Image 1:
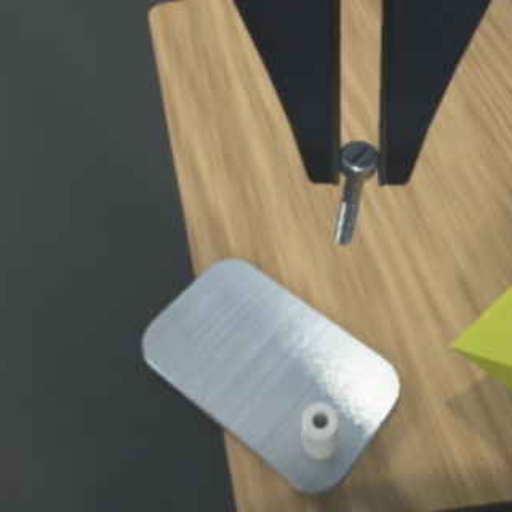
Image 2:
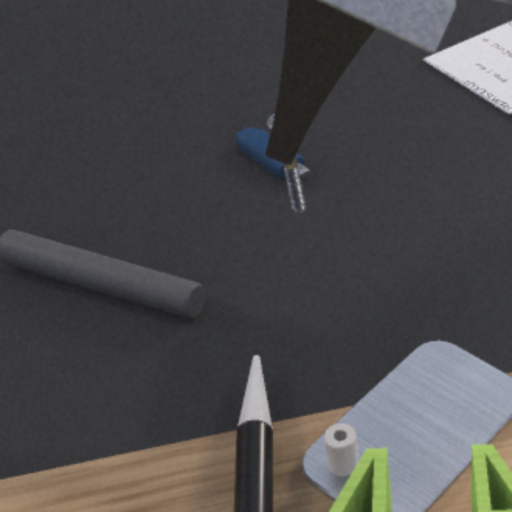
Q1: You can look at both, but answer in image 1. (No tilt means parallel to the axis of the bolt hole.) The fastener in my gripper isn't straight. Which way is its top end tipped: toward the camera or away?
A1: Toward the camera.
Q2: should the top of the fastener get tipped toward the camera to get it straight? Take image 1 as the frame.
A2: no
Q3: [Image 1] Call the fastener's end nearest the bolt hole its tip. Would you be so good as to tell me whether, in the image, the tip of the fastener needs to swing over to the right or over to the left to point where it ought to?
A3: It needs to swing 4.8° over to the right.
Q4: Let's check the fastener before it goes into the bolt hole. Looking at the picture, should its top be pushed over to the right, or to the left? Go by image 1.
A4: Left
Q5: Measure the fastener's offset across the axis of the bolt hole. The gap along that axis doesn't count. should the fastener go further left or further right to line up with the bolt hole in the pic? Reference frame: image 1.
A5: further left
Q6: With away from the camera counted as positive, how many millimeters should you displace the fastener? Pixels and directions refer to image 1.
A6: 2.1 mm
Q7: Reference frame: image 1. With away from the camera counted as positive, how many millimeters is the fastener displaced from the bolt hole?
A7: -2.1 mm
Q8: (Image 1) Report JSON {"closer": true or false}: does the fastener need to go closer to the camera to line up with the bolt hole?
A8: {"closer": false}
